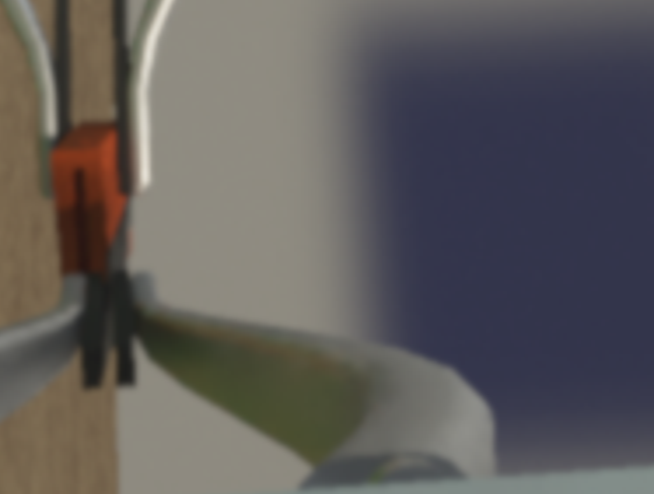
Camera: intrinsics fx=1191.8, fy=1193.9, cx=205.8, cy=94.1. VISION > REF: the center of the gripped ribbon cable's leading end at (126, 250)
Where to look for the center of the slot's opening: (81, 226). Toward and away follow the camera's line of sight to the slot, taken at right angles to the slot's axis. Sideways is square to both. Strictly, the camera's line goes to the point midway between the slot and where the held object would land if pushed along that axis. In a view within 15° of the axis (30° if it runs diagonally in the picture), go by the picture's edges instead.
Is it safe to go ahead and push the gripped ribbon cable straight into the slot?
Not yet. Swing the gripped ribbon cable's tail end 3 degrees away from the camera, pivoting on its leading end. Turn it 8 degrees counterclockwise, as seen from its tail end. Shift the gripped ribbon cable 8.1 mm left. Then push it straight in.
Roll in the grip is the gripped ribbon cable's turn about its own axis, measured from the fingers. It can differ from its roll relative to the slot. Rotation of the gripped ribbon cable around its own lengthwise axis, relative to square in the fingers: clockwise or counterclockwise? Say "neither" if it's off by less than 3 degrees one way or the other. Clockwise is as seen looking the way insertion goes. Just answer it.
clockwise
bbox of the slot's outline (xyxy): [71, 169, 91, 282]
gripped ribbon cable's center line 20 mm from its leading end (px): (115, 286)
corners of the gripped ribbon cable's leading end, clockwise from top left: (127, 196), (132, 197), (125, 304), (120, 303)
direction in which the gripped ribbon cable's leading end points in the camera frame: [0.01, -0.12, 0.99]
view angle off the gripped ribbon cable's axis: 15 degrees
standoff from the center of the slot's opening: 0.9 mm
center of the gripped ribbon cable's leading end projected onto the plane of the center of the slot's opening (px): (126, 249)
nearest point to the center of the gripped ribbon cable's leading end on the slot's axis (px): (80, 227)
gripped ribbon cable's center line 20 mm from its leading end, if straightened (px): (109, 290)
